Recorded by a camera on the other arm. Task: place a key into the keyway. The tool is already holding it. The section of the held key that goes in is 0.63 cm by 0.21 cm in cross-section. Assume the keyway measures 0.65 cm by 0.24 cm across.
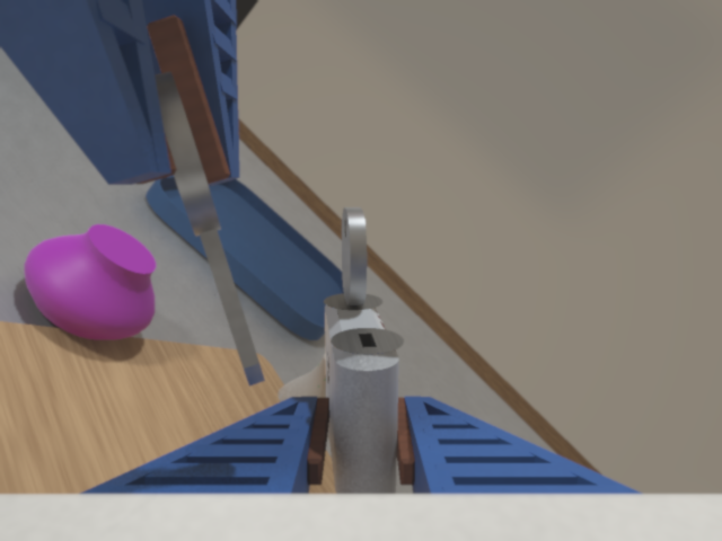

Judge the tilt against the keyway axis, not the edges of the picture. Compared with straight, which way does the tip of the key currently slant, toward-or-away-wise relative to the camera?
Toward the camera
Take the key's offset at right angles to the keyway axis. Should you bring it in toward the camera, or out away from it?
Out away from it
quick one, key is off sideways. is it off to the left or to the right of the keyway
to the left
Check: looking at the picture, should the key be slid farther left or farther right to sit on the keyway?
Farther right
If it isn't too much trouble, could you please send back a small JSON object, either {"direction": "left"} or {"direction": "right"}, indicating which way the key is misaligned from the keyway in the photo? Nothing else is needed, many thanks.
{"direction": "left"}
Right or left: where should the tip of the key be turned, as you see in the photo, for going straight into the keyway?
left
